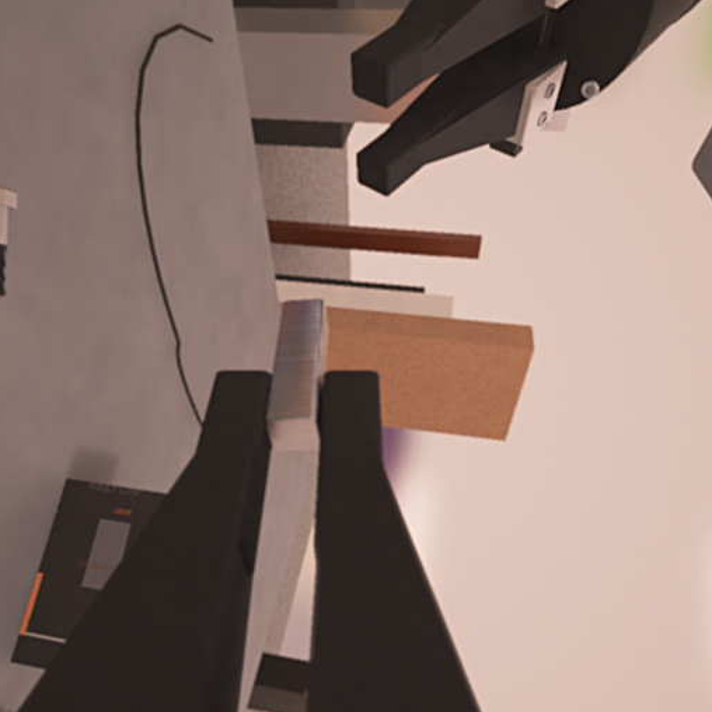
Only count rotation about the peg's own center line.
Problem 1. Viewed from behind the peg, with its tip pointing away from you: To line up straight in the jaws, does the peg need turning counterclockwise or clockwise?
clockwise
